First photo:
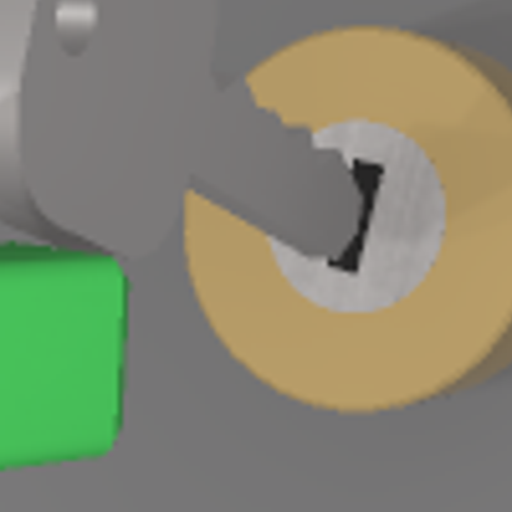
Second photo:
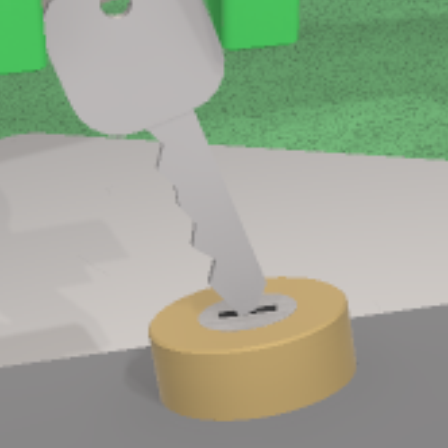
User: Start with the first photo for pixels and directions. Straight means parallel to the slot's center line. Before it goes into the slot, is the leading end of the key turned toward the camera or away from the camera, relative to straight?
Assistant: away

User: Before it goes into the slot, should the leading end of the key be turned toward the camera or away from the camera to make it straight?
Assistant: toward

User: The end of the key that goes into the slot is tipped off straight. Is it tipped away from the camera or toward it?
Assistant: away

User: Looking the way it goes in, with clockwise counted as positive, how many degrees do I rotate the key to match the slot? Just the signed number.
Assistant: +11

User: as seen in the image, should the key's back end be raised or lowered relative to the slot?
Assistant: it should be lowered.
